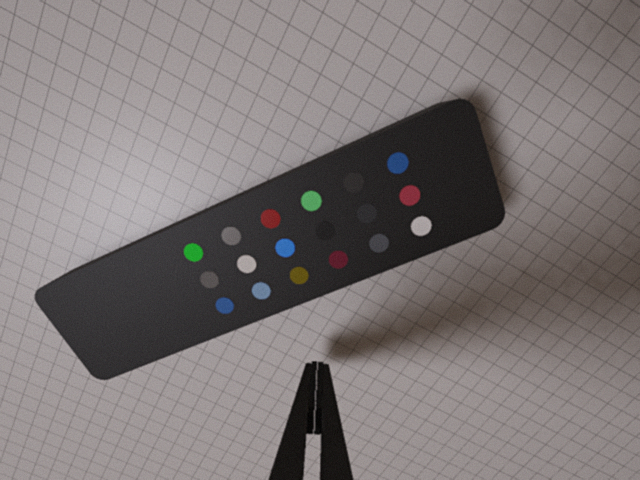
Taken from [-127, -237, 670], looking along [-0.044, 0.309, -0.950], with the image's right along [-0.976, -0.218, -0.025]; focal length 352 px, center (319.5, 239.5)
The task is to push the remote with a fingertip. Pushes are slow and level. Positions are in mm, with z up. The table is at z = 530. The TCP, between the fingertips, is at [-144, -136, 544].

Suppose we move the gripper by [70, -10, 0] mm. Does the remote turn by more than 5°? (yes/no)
yes

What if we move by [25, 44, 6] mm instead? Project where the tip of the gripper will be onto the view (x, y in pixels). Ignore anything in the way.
[241, 450]

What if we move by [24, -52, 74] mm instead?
[234, 390]

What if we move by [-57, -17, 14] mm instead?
[469, 392]
